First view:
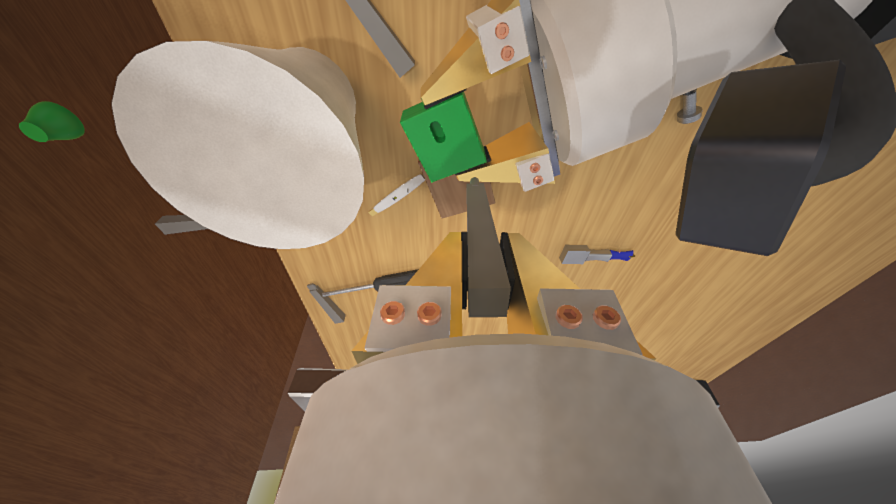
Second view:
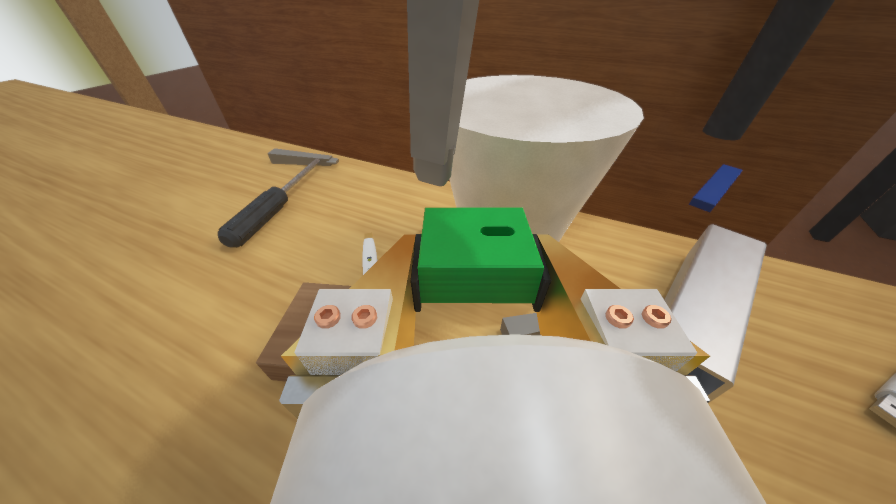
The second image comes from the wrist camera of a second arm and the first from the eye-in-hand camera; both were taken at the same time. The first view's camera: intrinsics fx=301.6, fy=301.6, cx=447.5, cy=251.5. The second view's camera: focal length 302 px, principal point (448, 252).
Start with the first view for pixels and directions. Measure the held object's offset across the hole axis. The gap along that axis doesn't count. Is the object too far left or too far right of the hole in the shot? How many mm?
Right, 16.3 mm
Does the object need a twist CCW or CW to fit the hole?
It needs a 20° twist CCW.
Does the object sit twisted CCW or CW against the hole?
It sits twisted 20° CW.
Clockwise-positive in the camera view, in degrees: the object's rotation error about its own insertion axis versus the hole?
20°
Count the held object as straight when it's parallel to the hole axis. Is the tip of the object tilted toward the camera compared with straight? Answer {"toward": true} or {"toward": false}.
{"toward": false}
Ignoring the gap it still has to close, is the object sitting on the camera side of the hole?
No
